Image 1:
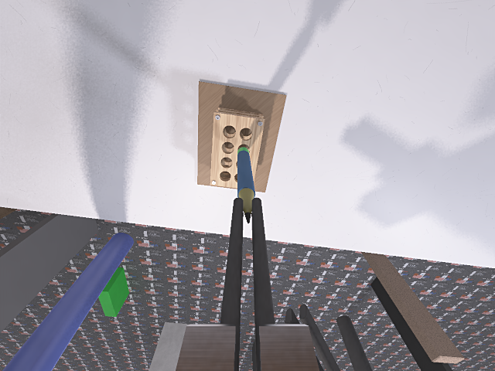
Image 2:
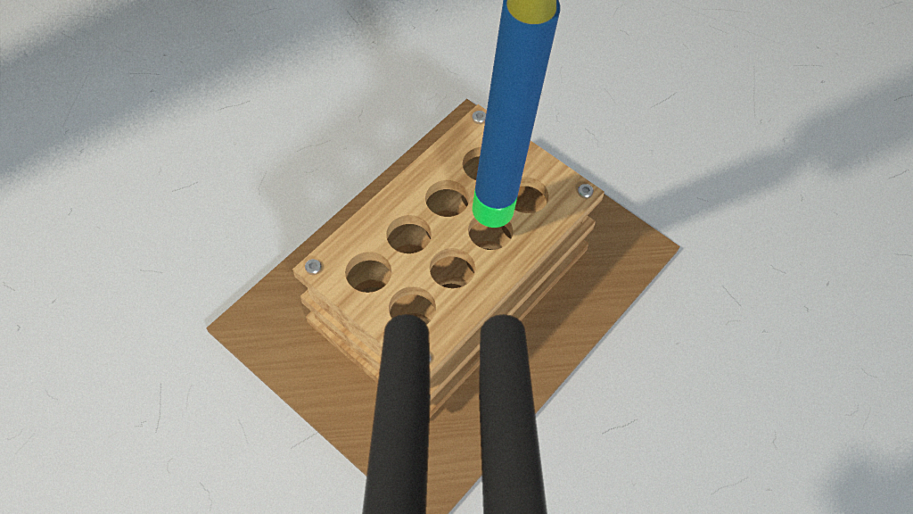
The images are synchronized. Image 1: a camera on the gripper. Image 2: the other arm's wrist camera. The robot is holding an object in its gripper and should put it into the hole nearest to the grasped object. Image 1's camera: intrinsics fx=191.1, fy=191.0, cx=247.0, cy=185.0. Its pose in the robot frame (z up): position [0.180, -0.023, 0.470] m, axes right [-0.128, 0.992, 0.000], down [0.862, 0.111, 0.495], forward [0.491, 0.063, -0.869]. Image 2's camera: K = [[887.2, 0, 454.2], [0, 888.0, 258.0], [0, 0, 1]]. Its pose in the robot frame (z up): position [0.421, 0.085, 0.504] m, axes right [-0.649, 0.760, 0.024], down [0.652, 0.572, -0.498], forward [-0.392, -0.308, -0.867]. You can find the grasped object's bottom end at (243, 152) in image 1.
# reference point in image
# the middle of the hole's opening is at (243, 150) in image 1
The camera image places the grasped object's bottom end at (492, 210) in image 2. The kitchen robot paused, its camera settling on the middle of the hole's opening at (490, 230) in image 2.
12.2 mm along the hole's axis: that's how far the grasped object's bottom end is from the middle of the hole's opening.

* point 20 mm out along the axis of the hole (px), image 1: (243, 155)
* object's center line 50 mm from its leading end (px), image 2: (507, 130)
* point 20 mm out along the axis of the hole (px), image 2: (493, 202)
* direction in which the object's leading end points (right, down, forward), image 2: [-0.06, 0.48, 0.88]
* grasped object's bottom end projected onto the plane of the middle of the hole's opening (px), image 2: (490, 227)
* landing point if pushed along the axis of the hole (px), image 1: (243, 149)
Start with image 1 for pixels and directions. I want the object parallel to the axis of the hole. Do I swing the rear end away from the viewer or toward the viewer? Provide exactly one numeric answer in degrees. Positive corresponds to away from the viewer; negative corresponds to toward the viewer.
0
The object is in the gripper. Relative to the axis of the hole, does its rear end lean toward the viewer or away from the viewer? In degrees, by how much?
0°
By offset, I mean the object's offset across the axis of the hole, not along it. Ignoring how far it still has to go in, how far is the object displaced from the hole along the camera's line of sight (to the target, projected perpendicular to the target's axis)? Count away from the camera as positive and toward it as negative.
-1.0 mm
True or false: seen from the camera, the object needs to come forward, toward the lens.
False
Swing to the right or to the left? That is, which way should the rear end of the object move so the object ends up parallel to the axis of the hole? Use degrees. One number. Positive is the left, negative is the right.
3
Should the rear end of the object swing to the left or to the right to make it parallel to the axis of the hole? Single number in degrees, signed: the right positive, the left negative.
-3
